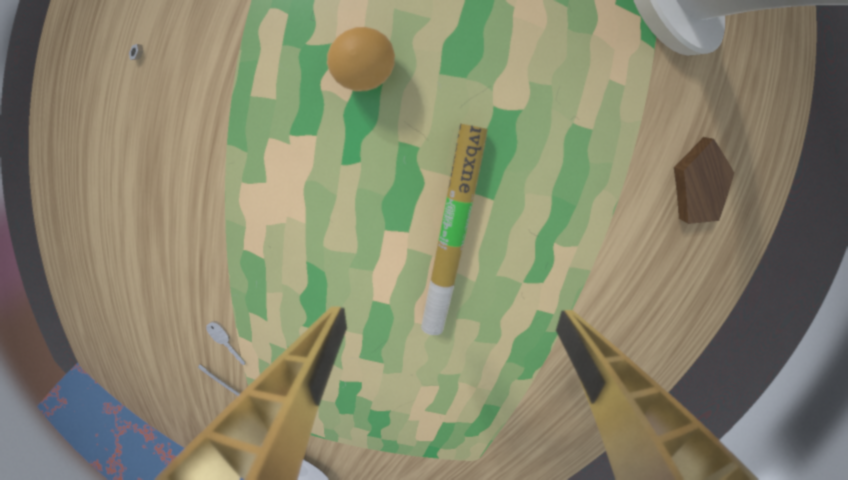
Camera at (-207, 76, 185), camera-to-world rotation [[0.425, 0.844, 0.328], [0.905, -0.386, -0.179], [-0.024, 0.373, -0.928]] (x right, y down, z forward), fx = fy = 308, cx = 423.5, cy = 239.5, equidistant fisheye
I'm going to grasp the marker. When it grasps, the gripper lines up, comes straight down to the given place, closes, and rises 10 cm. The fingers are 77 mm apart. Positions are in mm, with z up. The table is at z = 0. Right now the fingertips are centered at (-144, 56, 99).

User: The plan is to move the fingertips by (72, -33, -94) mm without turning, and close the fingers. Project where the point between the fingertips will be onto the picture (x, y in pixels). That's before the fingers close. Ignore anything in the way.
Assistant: (442, 330)

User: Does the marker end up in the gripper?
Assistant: No
